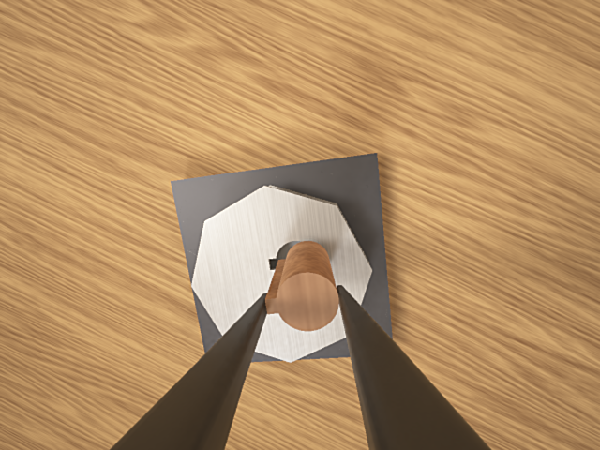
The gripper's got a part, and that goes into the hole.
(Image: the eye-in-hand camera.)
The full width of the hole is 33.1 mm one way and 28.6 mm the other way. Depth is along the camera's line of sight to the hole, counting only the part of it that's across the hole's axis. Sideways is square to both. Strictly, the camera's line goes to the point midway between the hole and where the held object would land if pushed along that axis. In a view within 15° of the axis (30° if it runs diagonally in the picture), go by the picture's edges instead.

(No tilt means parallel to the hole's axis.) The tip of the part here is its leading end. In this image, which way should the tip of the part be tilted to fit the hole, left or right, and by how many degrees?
Right, 5 degrees

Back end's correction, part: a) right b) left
b

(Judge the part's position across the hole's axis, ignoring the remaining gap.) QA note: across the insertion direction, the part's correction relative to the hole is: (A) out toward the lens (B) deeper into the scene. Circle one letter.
B

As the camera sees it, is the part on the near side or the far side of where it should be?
the near side

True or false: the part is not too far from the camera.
True

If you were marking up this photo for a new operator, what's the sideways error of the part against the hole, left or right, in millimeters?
Right, 6.5 mm

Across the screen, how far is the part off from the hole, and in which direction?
6.5 mm to the right
